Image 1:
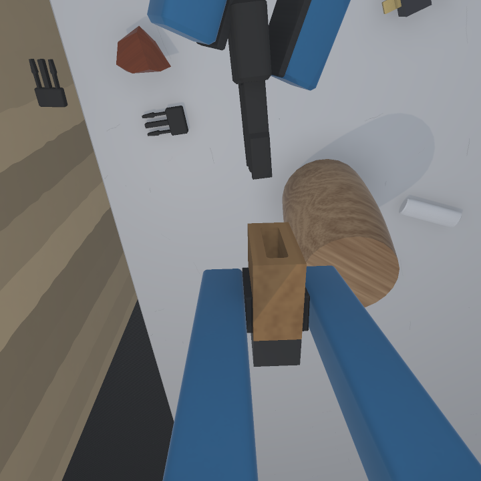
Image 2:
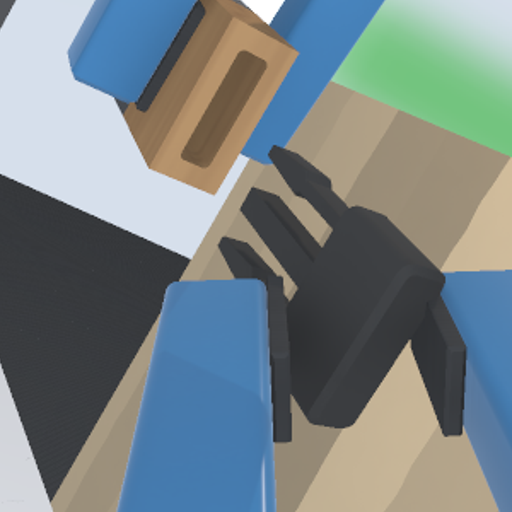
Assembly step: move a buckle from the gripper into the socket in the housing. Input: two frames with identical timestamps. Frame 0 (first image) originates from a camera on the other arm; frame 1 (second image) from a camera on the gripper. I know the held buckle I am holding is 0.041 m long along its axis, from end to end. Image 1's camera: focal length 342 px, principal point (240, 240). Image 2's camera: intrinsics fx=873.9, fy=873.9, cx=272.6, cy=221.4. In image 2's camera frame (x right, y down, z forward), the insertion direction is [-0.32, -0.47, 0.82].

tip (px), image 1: (258, 170)
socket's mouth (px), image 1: (273, 241)
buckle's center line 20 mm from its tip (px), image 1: (252, 100)
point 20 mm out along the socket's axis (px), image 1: (274, 177)
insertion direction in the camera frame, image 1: [0.02, 0.91, 0.41]
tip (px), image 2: (257, 200)
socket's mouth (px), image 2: (223, 110)
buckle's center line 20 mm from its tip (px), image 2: (309, 265)
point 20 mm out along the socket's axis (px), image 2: (257, 156)
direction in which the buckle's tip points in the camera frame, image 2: [-0.39, -0.50, 0.77]
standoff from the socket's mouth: 21 mm
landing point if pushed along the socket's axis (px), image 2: (223, 150)
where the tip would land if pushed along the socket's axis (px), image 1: (258, 232)
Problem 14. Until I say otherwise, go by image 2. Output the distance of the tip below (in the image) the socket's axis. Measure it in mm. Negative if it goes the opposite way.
8
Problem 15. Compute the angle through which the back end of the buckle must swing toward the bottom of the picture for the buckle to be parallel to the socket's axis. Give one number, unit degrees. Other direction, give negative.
-2.8
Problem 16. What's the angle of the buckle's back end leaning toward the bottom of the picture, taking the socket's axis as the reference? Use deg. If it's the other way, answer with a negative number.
2.8
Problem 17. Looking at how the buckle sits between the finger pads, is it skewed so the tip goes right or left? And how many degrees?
21.4° left
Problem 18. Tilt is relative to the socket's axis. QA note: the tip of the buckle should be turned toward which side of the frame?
Right
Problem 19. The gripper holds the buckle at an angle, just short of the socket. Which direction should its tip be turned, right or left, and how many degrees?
Right, 4.3 degrees
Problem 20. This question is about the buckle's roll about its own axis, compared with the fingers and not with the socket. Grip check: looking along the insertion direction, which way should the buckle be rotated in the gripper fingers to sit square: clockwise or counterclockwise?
Counterclockwise
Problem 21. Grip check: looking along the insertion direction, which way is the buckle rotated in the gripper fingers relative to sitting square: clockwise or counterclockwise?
Clockwise
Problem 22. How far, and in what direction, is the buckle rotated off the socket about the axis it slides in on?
2.4 degrees counterclockwise
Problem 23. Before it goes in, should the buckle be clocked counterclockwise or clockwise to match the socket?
clockwise
